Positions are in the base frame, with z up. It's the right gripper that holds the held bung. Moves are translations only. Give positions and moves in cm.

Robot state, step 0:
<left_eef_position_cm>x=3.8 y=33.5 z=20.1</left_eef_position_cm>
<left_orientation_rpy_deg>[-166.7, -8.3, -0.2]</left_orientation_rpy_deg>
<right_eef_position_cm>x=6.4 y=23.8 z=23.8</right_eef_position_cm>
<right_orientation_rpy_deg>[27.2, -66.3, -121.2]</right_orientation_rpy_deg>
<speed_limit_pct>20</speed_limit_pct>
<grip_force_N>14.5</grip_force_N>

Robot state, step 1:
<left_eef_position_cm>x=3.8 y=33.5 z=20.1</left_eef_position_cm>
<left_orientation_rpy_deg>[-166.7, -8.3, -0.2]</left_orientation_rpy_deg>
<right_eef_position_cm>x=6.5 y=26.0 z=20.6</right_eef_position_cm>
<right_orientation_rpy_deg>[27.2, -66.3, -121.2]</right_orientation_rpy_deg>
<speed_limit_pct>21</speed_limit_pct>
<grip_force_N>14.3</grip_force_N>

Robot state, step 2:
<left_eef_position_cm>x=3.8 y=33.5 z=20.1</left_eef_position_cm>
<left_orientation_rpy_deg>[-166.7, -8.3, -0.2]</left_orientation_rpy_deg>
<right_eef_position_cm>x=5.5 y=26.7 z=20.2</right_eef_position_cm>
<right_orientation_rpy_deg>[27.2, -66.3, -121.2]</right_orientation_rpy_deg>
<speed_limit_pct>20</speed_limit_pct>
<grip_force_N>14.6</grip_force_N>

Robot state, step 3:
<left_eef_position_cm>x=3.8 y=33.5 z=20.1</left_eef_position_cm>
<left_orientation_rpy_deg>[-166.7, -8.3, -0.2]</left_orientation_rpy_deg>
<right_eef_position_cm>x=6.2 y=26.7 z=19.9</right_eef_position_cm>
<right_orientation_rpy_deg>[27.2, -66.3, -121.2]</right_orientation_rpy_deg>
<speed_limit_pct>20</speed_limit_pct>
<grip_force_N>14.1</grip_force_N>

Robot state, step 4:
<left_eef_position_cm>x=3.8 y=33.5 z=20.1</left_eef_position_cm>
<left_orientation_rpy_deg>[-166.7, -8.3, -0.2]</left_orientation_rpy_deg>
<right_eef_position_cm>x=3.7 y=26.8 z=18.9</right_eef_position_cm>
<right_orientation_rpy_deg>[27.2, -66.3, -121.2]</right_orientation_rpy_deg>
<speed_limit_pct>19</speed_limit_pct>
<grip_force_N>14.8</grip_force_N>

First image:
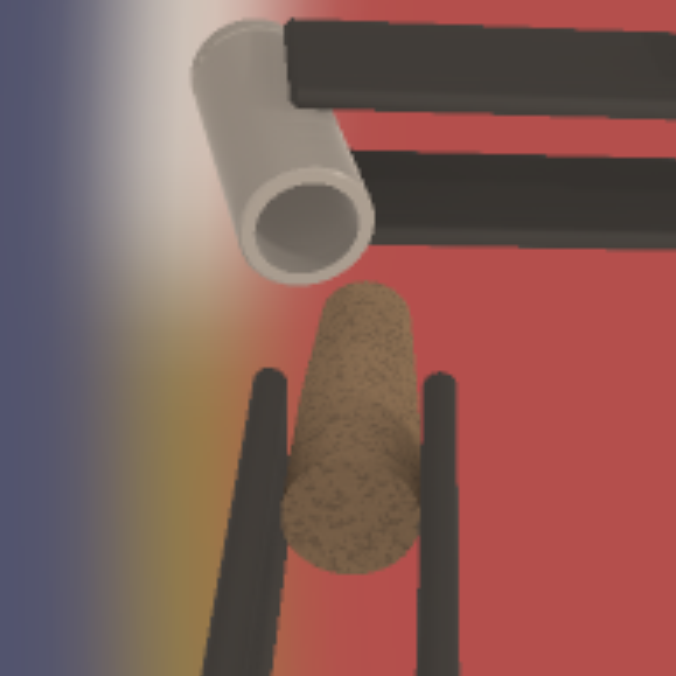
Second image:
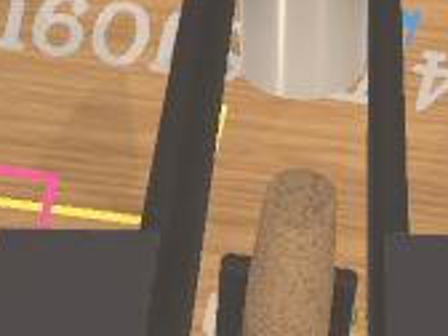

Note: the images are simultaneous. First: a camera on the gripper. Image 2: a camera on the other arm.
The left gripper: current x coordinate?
3.8 cm
